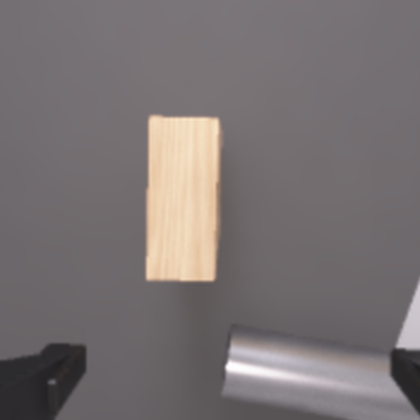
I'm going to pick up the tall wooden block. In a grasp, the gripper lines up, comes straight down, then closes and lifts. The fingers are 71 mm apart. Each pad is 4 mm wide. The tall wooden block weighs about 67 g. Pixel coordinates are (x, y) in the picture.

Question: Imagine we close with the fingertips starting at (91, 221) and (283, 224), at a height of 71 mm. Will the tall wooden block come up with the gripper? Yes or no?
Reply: Yes
